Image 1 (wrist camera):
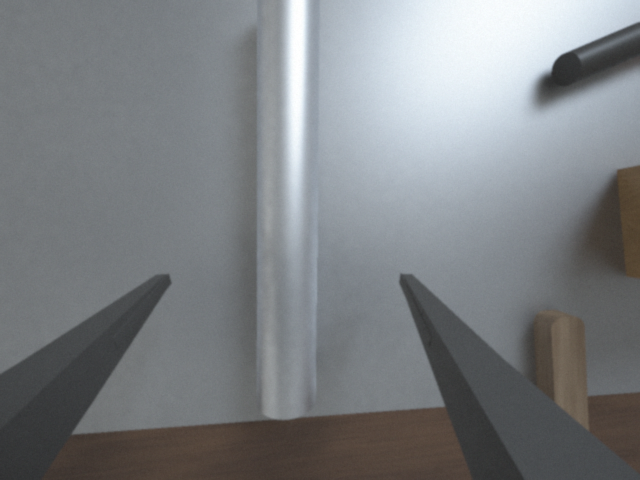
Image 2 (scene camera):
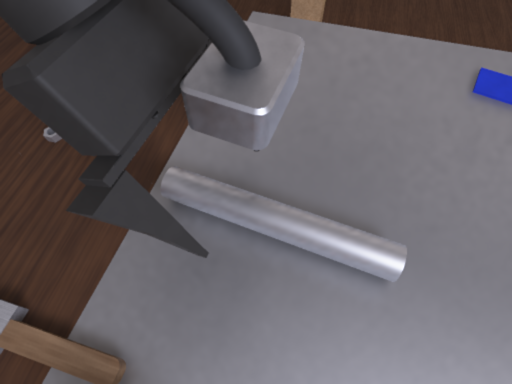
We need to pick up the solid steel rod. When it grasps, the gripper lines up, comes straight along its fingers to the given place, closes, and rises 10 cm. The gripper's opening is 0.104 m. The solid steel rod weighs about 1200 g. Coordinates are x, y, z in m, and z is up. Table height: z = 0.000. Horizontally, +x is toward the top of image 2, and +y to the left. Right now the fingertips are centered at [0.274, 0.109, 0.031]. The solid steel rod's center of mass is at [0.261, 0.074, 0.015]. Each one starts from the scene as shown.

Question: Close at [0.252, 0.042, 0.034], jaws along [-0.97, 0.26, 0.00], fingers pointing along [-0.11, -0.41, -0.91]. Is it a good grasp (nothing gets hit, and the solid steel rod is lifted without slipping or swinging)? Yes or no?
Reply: No

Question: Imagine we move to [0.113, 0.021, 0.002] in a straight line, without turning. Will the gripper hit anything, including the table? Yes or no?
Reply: Yes

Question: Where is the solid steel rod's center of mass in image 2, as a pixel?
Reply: [275, 219]
